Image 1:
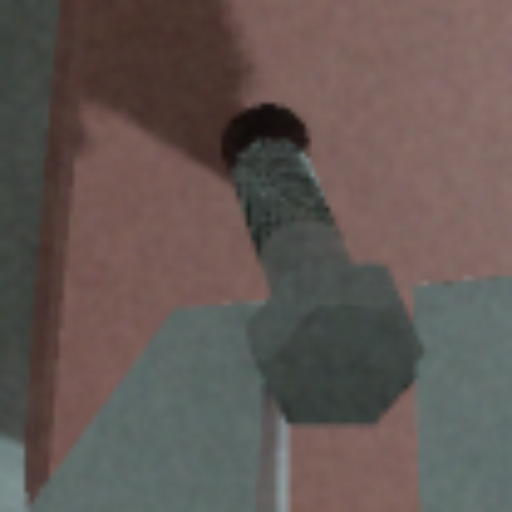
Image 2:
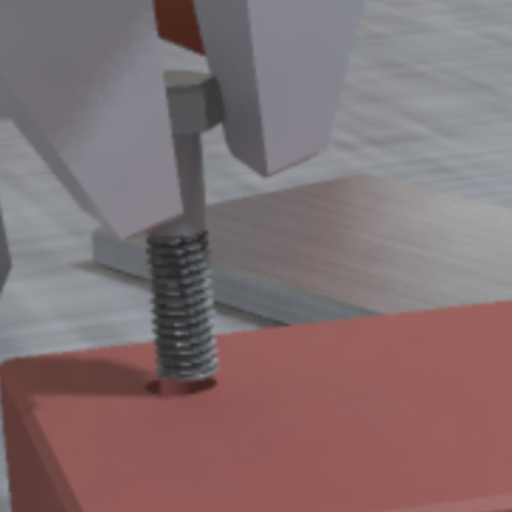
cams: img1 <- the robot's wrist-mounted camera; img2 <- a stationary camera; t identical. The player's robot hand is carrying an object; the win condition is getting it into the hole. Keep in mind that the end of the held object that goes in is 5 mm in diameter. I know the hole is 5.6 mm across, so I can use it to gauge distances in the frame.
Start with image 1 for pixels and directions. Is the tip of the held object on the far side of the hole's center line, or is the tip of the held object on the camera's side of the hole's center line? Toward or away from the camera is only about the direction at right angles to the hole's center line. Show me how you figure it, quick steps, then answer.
Image 1: tip at (271, 172), hole at (265, 145)
Image 2: tip at (187, 373), hole at (181, 385)
Let g be the gap along the axis, d the offset away from image 1's camera, and s the offset to the right in image 1
s ≈ -0.2 mm
In image 1 it looks 1.7 mm out along the axis: 0.42 g + 0.91 d = 1.7
In image 2 it looks 0.9 mm out along the axis: 0.96 g - 0.23 d + 0.16 s = 0.9
Solving: g = 1.3 mm, d = 1.3 mm
=> Far side
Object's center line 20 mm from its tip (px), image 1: (332, 333)
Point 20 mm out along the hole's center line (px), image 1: (324, 299)
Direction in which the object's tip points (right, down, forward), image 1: [-0.18, -0.32, 0.93]
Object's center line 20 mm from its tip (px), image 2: (167, 120)
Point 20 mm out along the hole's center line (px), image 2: (161, 134)
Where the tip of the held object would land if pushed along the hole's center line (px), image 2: (188, 388)
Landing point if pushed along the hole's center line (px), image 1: (268, 164)
